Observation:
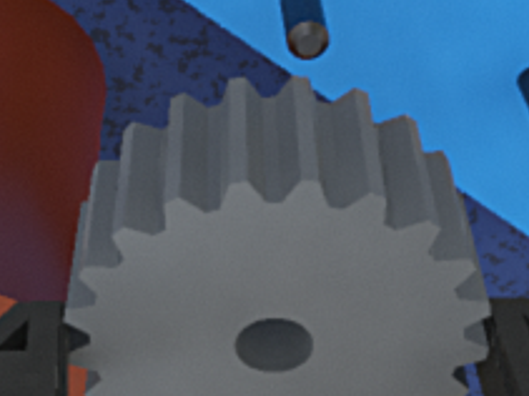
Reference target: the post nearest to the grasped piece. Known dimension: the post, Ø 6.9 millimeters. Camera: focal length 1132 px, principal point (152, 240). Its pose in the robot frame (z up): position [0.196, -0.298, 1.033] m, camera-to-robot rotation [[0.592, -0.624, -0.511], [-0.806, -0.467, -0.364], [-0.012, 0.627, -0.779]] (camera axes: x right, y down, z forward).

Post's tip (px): (309, 45)
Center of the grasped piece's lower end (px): (269, 236)
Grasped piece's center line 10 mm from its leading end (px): (271, 290)
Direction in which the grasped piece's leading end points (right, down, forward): [0.05, -0.66, 0.75]
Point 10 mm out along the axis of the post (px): (315, 78)
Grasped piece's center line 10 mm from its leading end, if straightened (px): (274, 288)
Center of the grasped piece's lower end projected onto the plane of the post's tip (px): (249, 54)

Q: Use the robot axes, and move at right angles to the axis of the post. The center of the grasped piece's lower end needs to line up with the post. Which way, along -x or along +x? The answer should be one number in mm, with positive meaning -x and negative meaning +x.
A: -6.9

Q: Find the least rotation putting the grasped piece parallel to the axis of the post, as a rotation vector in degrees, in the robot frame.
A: [0, 3, 0]

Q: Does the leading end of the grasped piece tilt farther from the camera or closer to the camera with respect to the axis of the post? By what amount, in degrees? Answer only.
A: 2° closer

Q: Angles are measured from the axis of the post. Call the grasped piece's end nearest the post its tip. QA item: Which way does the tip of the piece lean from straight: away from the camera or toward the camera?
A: The tip leans 2° toward the camera.

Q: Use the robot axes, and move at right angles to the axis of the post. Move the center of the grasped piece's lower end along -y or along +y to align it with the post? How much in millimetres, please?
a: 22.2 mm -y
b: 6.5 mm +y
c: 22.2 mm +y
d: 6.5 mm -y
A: d

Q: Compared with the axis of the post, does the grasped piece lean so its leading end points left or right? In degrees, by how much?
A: 2° right

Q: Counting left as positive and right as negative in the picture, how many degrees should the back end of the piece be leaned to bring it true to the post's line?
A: -2°

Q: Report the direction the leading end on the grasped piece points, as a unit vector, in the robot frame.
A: [0.05, 0.00, -1.00]
